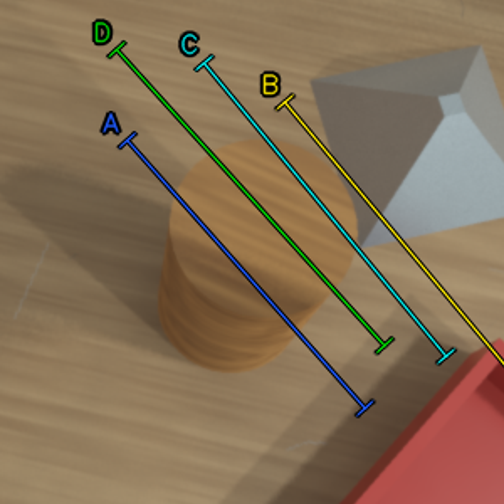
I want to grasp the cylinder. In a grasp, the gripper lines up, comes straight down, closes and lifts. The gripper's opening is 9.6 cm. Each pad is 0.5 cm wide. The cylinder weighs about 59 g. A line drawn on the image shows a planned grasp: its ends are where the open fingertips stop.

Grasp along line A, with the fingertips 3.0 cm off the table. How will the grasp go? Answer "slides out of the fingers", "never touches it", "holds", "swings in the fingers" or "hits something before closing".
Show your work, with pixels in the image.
Open fingertips: (127, 140) and (365, 408)
Way in: clear.
The fingers overlap it by 3.9 cm from their tips.
Width at the pads: 4.1 cm
Once gripped, the pads press on it head-on.
Weight: about 59 g
Center of mass: (244, 269), 0.1 cm horizontally from the middle of where it's gripped
The pads can hold that.
Answer: holds
